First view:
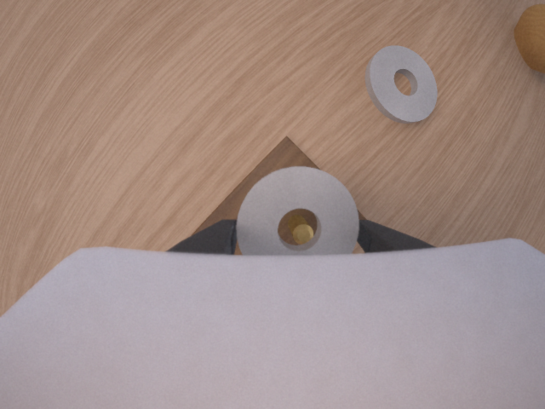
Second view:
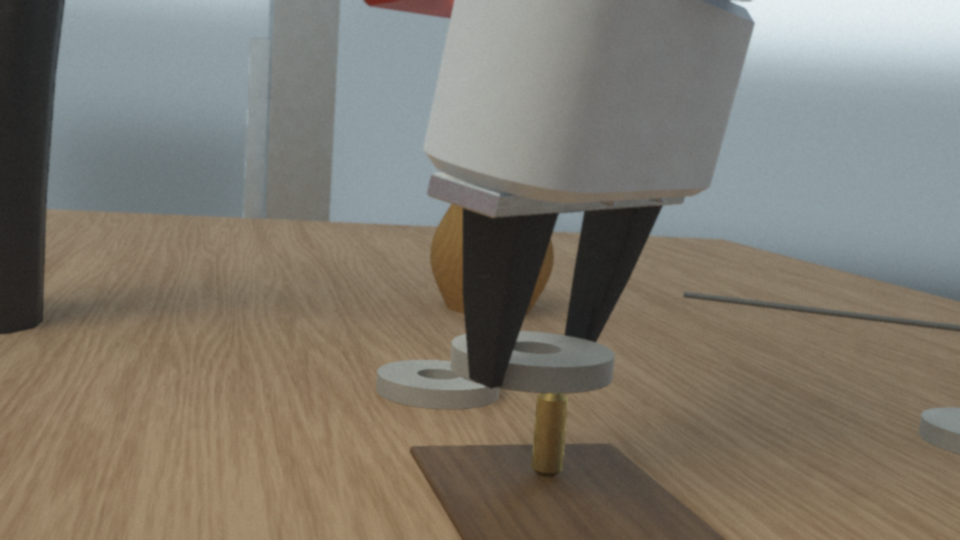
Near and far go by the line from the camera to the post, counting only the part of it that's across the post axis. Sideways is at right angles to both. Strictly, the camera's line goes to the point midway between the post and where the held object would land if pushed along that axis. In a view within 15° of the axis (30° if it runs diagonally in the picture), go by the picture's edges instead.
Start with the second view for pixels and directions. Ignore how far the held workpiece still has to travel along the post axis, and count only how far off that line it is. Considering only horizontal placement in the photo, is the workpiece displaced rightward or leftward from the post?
It's displaced leftward.
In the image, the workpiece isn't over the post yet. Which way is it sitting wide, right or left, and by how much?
Left, 7 mm
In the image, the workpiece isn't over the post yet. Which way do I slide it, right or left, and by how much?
Right, 7 mm
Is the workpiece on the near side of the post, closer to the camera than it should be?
Yes
